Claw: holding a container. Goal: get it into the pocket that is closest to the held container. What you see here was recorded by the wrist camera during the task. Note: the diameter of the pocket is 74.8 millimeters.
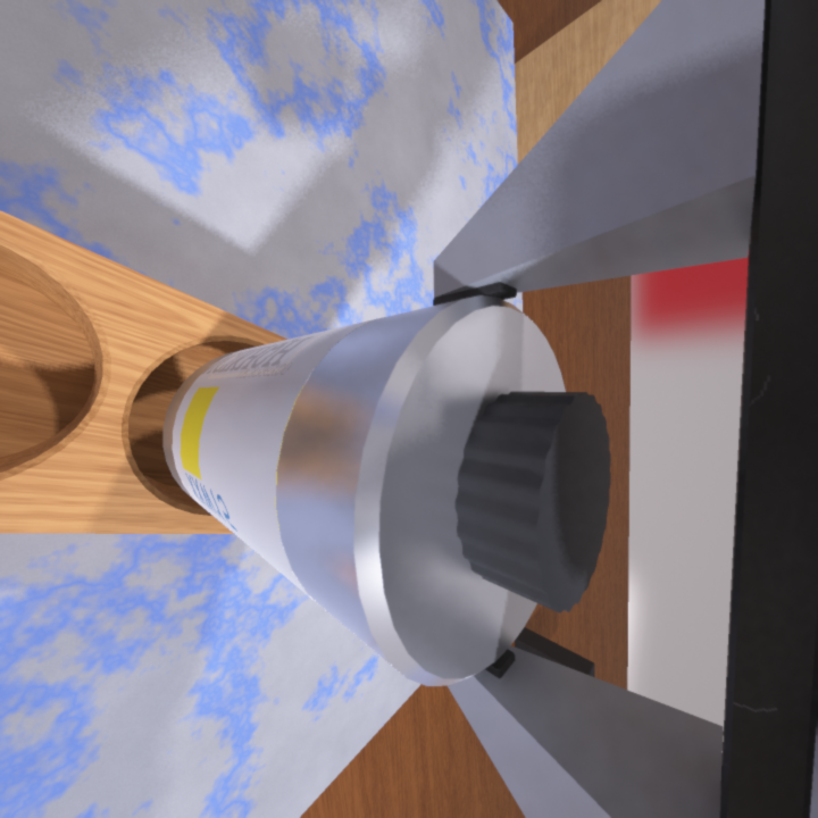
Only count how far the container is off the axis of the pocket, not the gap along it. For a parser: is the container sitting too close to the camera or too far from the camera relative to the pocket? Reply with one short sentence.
It is too far from the camera.
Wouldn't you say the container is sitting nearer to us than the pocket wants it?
No
